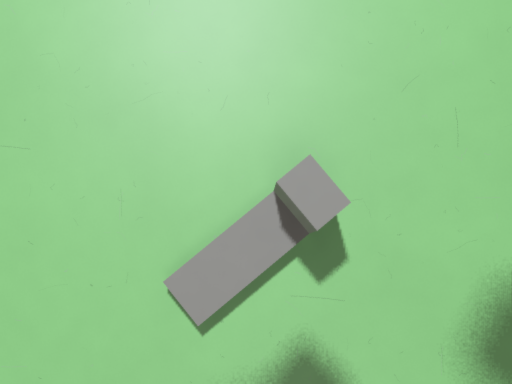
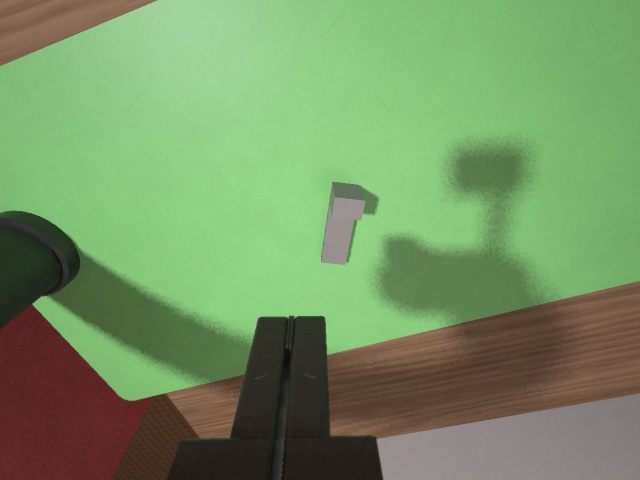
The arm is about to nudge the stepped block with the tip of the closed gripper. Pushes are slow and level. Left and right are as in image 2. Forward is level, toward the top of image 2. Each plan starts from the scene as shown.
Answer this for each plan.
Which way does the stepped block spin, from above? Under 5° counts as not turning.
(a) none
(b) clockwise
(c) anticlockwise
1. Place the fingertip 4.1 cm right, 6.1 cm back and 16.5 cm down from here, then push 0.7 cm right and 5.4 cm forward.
c
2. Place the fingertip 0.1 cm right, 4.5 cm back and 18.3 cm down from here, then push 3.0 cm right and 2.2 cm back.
c
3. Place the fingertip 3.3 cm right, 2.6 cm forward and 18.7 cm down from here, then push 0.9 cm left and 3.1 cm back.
c
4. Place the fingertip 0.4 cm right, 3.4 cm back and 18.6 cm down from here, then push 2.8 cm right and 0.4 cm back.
c
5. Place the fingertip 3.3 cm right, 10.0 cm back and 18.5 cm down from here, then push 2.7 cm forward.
a
